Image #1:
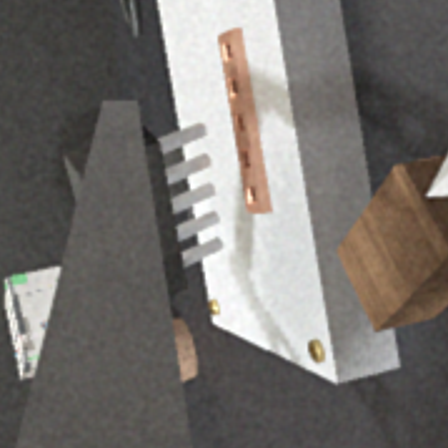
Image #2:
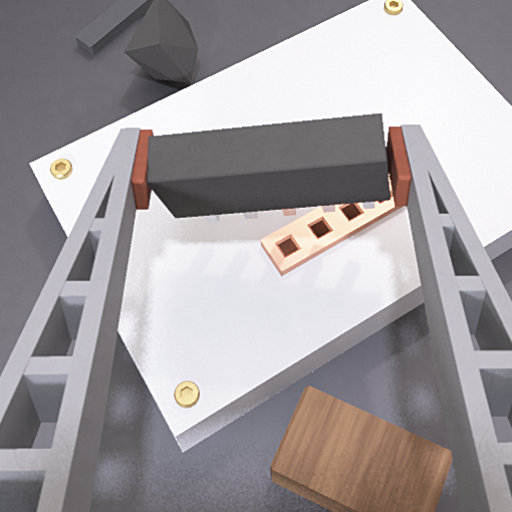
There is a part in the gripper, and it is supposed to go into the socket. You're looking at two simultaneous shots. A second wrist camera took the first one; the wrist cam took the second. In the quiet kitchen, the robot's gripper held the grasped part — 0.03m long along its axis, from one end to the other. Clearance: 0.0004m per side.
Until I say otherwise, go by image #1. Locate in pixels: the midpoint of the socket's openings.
(239, 123)
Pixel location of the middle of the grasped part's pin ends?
(213, 188)
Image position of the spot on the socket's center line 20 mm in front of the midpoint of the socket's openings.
(153, 138)
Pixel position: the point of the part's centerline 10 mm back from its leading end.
(173, 205)
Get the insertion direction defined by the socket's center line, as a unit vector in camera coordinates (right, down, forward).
[0.96, -0.18, 0.21]
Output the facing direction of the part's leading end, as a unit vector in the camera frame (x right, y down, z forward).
[0.90, -0.38, 0.21]
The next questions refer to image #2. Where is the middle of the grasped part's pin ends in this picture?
(290, 209)
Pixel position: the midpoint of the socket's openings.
(351, 210)
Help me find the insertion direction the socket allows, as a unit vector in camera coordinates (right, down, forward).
[0.00, 0.53, 0.85]
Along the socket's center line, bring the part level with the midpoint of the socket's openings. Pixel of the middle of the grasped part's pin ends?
(289, 226)
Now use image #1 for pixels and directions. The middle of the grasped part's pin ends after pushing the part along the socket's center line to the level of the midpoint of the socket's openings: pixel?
(242, 182)
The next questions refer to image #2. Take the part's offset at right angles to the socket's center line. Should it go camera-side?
No.
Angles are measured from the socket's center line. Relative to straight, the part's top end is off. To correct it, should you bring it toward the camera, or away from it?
away
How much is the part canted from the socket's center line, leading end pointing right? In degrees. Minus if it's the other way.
9
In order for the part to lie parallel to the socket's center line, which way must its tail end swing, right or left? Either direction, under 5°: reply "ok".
Right
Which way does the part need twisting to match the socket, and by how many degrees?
Counterclockwise, 31°
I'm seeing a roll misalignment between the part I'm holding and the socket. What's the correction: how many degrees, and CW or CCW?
31° CCW
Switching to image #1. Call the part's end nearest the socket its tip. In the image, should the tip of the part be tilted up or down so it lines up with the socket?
down
